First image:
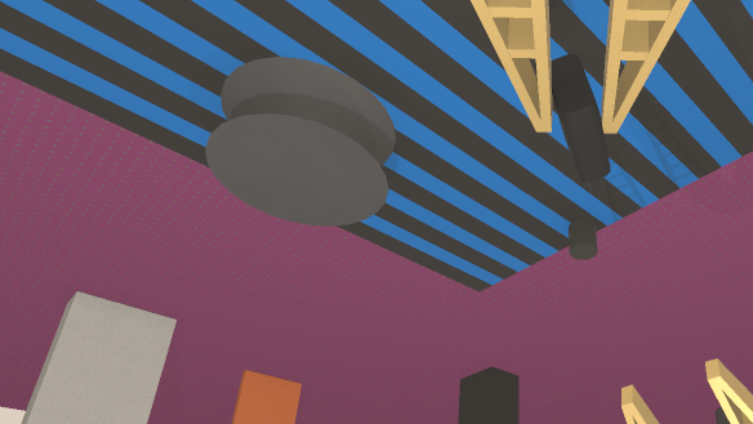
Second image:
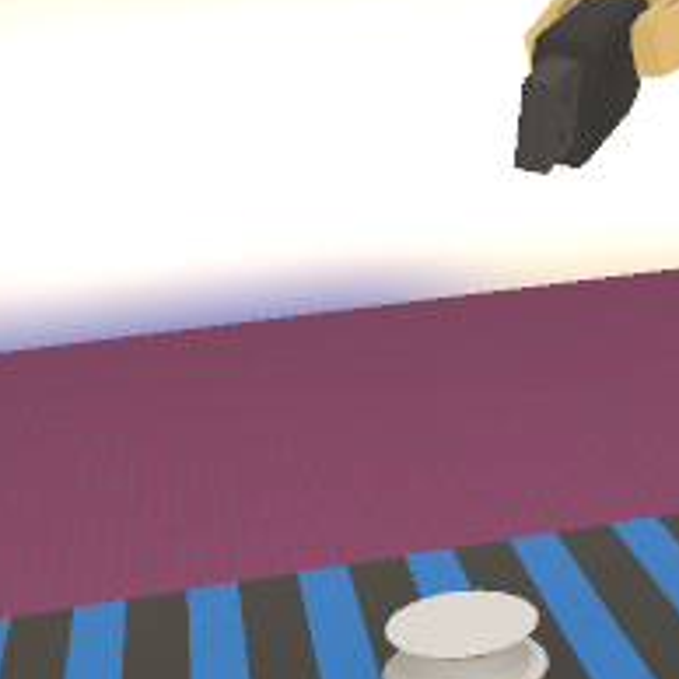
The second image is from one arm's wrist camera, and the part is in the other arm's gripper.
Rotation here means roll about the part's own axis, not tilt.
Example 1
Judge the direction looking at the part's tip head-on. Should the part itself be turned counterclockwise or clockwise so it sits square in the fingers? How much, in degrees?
counterclockwise, 18.0°
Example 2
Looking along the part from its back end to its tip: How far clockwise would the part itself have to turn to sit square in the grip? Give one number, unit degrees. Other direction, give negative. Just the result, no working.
18.0
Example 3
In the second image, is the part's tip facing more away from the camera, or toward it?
toward
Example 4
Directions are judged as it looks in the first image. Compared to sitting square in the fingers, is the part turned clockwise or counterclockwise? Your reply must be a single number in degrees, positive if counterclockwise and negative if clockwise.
18.0
